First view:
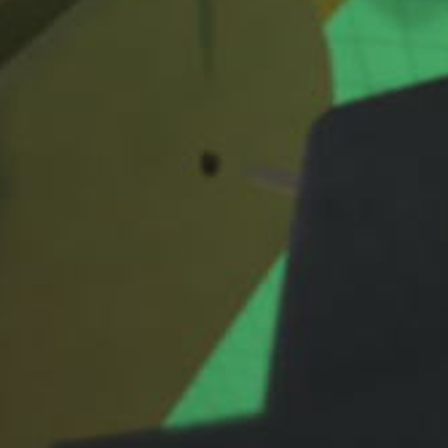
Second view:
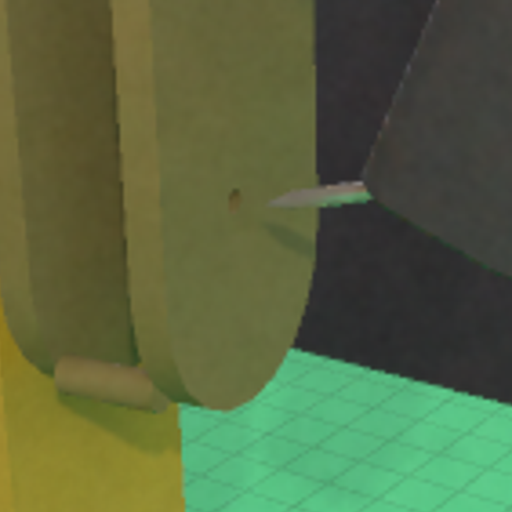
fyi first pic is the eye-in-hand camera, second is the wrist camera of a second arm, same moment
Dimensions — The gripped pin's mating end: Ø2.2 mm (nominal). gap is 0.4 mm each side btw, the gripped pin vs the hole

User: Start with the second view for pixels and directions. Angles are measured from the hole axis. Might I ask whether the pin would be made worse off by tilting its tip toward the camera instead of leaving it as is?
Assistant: No
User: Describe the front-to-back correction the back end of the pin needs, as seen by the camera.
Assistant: Leaning away from the camera
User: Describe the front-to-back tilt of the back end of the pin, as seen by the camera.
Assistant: Leaning toward the camera
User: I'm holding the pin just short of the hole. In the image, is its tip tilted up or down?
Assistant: Down
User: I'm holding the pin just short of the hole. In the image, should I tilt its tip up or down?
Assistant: Up
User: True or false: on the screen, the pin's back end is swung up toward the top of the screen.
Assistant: True
